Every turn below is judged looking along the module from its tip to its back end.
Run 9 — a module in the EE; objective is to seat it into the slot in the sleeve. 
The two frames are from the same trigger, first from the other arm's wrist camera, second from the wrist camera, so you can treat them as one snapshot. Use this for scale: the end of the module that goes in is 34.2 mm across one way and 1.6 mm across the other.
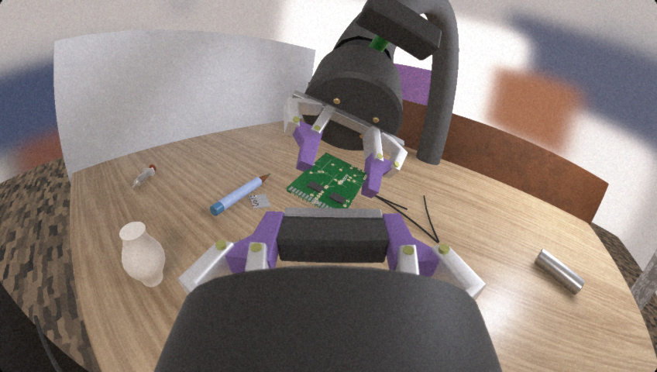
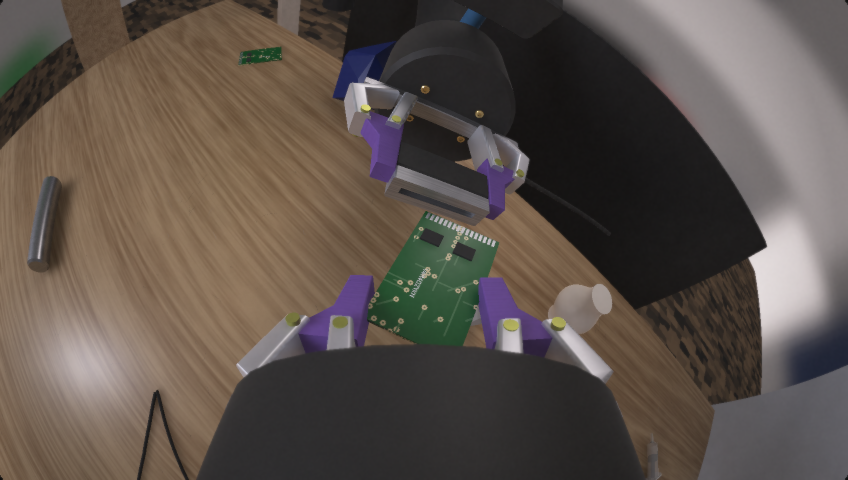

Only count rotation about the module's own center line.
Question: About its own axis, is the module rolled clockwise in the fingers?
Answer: No
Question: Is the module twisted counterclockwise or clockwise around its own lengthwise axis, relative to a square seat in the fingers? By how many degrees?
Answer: 9° counterclockwise
